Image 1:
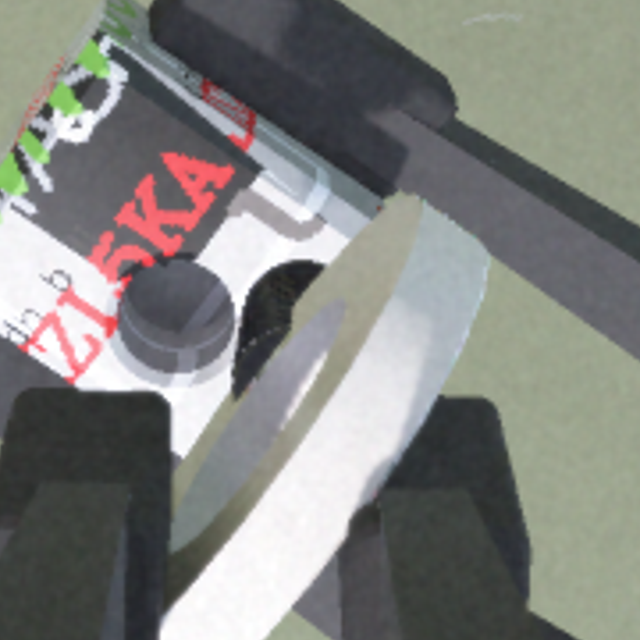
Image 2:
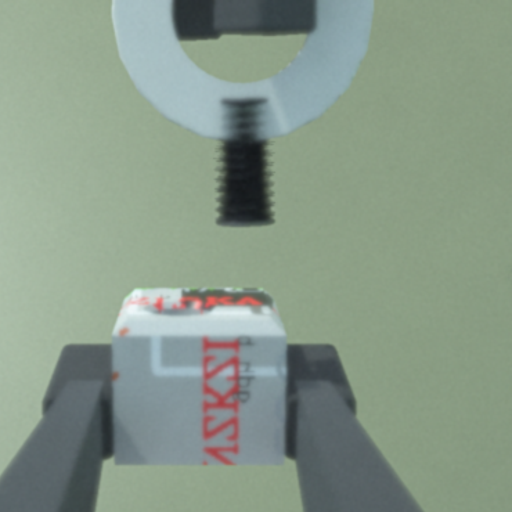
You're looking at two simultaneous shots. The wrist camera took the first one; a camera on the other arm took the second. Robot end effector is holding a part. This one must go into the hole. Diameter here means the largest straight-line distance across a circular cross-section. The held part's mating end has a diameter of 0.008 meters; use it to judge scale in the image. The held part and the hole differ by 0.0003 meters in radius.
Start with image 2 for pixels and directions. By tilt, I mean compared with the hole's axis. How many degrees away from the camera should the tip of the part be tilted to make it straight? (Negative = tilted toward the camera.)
2°
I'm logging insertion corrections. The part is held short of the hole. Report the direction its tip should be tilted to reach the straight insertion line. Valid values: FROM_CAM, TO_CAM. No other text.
FROM_CAM
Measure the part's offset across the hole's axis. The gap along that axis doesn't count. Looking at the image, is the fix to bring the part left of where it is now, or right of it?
The fix is to bring it left.
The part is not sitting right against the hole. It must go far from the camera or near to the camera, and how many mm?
Far from the camera, by 4.6 mm.
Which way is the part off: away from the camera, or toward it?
toward
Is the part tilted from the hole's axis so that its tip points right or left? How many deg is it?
right, 1 degree
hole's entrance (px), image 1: (175, 320)
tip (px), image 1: (301, 314)
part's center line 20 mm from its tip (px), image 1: (292, 411)
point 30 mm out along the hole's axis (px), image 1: (158, 464)
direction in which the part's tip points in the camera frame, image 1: [0.03, -0.29, 0.96]
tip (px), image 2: (245, 223)
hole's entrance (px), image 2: (180, 308)
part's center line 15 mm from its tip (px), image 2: (243, 104)
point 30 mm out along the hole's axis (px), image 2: (179, 81)
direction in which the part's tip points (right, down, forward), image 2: [0.02, 0.98, 0.19]
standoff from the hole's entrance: 12.1 mm
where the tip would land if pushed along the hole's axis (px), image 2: (244, 315)
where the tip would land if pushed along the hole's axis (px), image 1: (300, 264)
